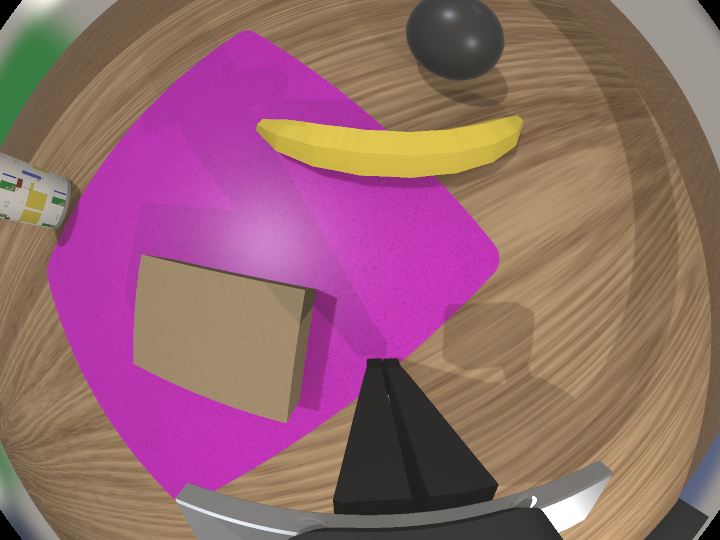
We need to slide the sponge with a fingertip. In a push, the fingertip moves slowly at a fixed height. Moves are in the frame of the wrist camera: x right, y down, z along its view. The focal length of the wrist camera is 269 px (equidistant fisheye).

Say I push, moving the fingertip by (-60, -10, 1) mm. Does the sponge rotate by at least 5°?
No

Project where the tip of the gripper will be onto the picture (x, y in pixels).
(263, 342)

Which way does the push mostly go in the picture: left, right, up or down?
left

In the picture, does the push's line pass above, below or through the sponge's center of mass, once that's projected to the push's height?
Through it
